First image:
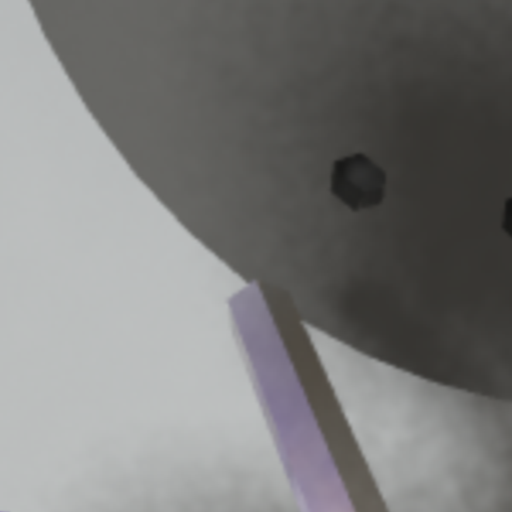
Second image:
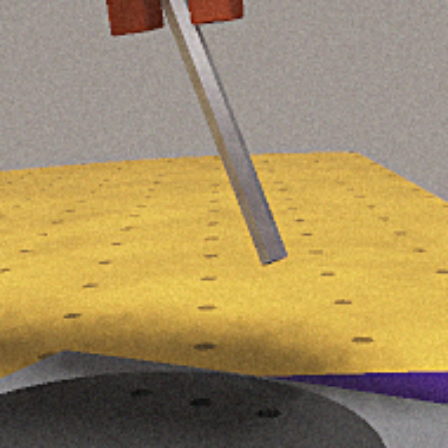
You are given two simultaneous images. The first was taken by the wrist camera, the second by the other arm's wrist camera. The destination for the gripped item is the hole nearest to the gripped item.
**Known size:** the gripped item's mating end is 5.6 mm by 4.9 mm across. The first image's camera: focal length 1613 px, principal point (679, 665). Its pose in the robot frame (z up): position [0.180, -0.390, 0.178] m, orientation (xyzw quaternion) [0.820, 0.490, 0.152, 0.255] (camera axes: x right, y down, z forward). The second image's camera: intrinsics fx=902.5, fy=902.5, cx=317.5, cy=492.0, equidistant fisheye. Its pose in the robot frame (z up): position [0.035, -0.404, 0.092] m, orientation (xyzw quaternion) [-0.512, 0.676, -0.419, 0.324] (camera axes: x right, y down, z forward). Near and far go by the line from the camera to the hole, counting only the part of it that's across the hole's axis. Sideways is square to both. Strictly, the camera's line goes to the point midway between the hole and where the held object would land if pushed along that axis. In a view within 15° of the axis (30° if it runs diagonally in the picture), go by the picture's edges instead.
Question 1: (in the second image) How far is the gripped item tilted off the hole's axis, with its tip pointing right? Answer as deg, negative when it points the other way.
19
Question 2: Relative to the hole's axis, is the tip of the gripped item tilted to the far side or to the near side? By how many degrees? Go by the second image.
near side, 12 degrees
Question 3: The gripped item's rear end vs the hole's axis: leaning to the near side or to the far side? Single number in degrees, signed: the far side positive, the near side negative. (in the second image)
12
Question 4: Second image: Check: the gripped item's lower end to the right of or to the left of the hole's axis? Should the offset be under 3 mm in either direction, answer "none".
none
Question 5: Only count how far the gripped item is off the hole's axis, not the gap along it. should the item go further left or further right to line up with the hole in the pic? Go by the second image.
further left
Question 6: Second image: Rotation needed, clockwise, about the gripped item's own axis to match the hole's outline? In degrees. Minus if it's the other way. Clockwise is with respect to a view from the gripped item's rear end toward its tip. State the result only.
11
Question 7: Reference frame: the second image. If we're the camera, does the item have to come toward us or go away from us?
away from us
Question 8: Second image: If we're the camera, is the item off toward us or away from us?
toward us
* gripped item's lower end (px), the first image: (259, 309)
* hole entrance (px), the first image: (357, 182)
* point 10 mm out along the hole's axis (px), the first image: (339, 217)
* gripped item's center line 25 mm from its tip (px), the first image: (328, 474)
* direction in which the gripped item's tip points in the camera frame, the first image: [-0.37, -0.61, 0.70]
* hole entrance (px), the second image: (268, 413)
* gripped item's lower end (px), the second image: (275, 261)
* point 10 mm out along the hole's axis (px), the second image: (267, 368)
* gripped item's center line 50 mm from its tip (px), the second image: (187, 34)
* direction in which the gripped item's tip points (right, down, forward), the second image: [0.35, 0.91, 0.24]
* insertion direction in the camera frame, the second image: [0.01, 0.90, 0.44]
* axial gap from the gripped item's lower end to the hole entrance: 32.7 mm
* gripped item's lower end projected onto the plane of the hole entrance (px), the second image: (279, 415)
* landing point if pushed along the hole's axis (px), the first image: (332, 179)
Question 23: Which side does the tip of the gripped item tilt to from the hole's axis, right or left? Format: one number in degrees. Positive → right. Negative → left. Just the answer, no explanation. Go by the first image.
-22
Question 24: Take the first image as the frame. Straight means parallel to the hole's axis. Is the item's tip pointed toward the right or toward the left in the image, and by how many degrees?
Toward the left, 22°
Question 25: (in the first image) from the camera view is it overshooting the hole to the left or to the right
to the left
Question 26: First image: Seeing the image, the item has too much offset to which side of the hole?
The left
